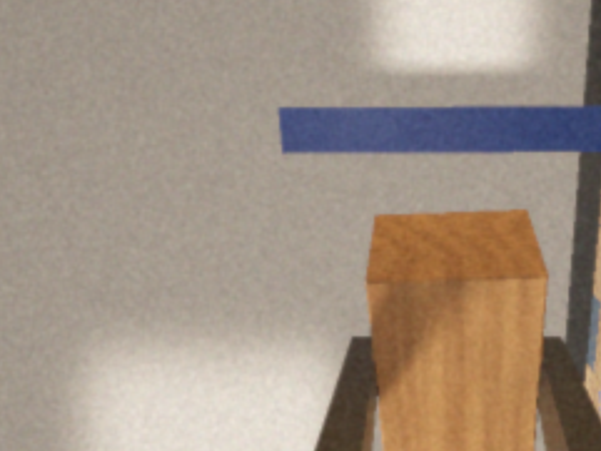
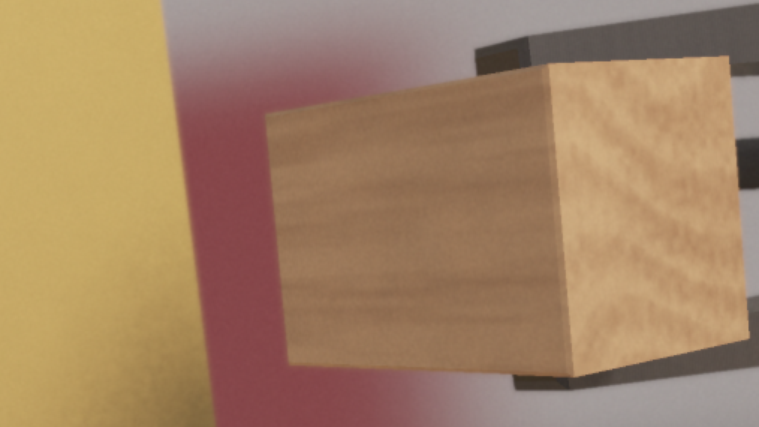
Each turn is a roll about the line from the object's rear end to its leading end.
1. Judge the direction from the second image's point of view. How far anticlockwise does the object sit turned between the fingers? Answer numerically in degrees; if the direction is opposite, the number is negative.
-2.2

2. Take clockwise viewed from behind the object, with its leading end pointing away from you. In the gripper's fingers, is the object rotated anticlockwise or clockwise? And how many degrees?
anticlockwise, 2.2°

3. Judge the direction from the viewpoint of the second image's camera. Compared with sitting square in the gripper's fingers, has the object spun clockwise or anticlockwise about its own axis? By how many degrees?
clockwise, 2.2°
